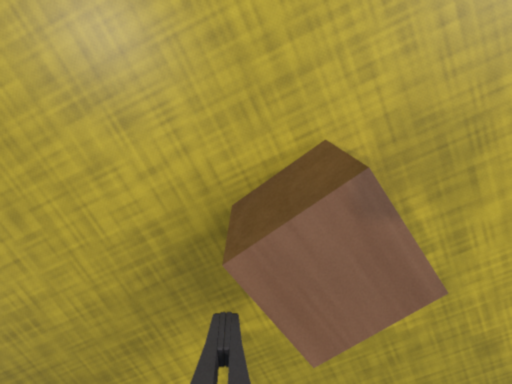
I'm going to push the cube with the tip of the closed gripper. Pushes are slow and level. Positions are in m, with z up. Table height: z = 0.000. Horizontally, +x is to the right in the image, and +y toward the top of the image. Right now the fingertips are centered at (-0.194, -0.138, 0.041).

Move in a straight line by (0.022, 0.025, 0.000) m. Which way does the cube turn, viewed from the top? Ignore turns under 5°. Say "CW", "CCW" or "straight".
CW
